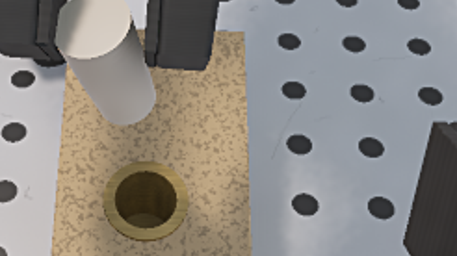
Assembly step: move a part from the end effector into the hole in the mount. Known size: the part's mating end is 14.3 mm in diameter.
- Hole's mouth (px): (145, 199)
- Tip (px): (127, 99)
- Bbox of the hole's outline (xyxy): [114, 171, 176, 228]
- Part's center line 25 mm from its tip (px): (95, 32)
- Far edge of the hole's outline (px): (146, 171)
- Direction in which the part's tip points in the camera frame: [0.23, 0.44, 0.87]
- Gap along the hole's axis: 29.8 mm
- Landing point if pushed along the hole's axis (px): (127, 159)
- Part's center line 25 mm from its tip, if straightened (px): (127, 32)
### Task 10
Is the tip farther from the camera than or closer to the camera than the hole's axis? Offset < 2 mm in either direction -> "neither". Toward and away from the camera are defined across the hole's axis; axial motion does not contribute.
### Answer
Farther
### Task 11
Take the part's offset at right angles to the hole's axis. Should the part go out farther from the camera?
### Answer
No
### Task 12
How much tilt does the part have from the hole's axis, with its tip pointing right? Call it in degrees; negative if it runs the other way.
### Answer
14
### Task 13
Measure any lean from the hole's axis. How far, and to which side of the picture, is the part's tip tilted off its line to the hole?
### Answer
14° to the right
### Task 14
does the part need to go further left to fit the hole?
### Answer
no
